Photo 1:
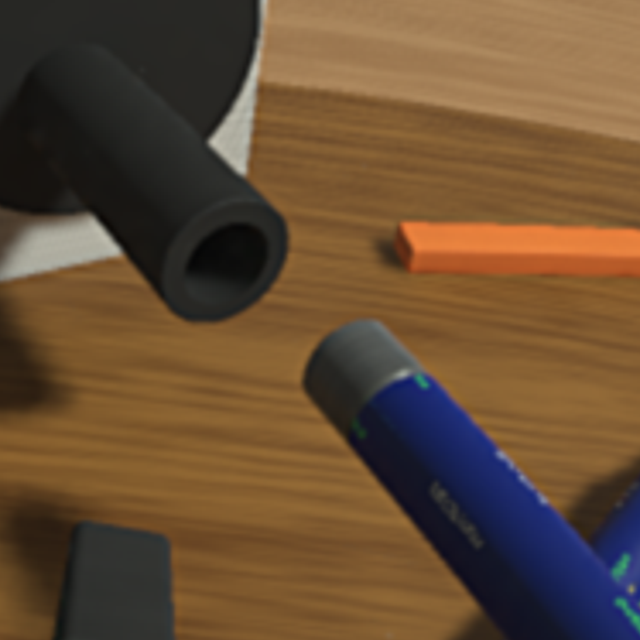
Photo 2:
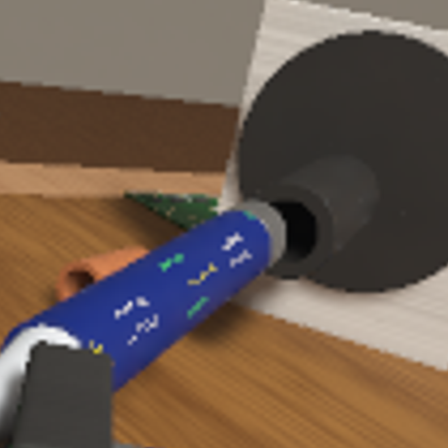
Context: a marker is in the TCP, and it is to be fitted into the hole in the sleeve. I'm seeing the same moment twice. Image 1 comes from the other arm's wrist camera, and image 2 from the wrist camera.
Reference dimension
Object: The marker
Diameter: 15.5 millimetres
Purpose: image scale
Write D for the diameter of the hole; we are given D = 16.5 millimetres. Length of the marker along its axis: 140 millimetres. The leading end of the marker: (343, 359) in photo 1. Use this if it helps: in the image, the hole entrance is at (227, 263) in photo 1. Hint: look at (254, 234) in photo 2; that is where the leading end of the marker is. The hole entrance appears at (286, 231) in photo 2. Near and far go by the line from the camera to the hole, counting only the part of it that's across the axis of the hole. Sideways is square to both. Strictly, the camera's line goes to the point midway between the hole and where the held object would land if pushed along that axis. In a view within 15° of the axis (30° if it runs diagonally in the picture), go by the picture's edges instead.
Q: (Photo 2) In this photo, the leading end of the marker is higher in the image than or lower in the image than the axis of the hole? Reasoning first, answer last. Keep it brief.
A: Leading end at (254, 234), hole at (286, 231)
Gap along the axis ≈ 35.2 mm
Pushed straight in, it lands at (290, 210)
Its miss has a component of 21.7 px toward the top of the picture
Scale that way ≈ 3.89 px/mm
Offset = 21.7 / 3.89 = 5.6 mm
Answer: Higher
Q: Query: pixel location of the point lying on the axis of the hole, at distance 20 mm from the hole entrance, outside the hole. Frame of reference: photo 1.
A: (287, 330)
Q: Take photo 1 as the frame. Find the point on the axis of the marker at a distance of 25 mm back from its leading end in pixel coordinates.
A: (440, 468)
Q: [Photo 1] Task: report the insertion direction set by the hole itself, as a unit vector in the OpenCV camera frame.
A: [-0.42, -0.65, 0.64]
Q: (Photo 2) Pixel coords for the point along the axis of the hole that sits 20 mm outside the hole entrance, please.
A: (266, 246)
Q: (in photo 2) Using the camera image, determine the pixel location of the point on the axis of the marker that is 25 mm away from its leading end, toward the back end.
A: (220, 256)
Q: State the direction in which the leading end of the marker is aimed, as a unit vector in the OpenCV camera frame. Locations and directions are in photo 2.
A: [0.40, -0.25, 0.88]
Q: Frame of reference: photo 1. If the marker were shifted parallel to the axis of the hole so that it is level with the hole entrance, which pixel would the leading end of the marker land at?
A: (228, 236)
